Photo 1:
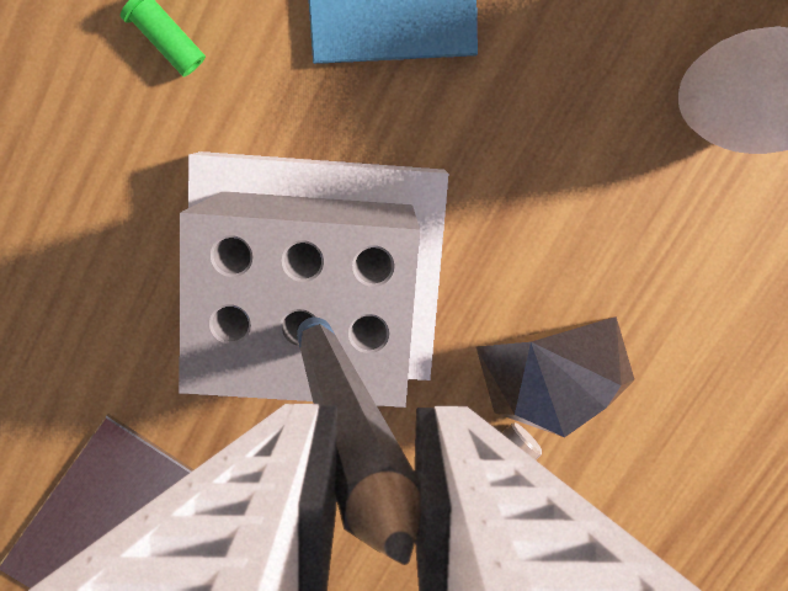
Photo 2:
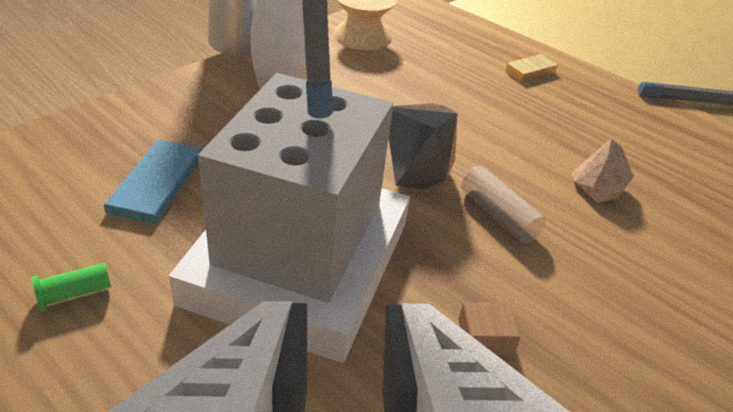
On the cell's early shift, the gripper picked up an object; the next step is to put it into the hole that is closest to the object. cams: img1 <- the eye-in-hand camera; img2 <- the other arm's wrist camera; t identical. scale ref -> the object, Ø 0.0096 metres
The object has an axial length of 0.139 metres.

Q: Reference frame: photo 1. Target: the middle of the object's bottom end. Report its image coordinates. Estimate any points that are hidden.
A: (314, 334)

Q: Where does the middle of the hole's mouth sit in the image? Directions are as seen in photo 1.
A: (299, 329)

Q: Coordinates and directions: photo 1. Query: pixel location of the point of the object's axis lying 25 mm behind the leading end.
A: (320, 349)

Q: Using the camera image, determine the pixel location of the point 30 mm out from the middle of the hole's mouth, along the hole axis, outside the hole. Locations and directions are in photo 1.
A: (286, 365)

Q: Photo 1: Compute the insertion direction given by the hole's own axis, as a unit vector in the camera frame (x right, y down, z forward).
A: [-0.01, -0.24, 0.97]

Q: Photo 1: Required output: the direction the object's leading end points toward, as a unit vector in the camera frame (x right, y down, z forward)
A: [-0.16, -0.10, 0.98]

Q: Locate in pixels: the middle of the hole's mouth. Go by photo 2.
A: (315, 128)

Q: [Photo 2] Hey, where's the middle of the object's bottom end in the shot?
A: (320, 114)

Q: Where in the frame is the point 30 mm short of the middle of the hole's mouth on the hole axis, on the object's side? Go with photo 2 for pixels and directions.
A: (318, 54)

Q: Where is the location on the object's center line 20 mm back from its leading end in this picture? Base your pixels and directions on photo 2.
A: (317, 62)

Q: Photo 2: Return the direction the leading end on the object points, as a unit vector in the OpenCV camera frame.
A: [0.02, 0.86, 0.51]

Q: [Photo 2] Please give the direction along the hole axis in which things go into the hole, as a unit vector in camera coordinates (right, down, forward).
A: [-0.08, 0.75, 0.65]

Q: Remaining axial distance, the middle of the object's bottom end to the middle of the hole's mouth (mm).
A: 3.3 mm

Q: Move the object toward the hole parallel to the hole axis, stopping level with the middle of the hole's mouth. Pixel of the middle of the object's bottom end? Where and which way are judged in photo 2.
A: (320, 122)

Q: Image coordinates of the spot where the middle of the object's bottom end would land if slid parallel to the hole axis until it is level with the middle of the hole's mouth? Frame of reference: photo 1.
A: (315, 330)

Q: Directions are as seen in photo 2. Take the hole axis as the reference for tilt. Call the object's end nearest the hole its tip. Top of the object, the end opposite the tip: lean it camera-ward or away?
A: Camera-ward

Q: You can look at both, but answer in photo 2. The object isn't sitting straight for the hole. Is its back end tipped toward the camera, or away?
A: Away

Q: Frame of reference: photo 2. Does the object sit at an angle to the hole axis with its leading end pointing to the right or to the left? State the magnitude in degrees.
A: 5.4° right

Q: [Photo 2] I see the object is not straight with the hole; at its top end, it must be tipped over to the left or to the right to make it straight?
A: It must be tipped to the right.

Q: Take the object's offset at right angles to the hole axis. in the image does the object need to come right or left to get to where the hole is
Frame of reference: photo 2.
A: left

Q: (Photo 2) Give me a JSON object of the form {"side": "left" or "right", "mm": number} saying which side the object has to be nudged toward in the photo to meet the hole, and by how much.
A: {"side": "left", "mm": 1.7}

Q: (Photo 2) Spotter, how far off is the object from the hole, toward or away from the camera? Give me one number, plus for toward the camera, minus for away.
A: -4.1 mm

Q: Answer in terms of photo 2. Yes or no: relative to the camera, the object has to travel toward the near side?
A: Yes
